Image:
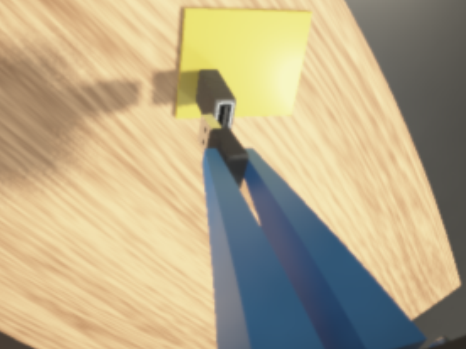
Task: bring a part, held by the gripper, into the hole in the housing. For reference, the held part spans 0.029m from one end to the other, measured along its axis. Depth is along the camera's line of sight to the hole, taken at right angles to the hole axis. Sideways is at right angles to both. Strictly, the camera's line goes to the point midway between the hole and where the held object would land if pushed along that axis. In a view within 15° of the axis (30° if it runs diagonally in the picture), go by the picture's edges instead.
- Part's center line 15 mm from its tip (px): (219, 149)

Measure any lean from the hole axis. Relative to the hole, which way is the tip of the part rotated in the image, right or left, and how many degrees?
Left, 6 degrees

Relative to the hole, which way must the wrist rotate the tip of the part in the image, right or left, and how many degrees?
Right, 6 degrees
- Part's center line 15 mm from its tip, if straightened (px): (214, 150)
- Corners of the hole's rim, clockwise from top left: (219, 104), (232, 103), (227, 131), (215, 131)
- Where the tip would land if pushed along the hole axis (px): (202, 122)
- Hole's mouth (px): (223, 117)
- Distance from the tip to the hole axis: 8.8 mm
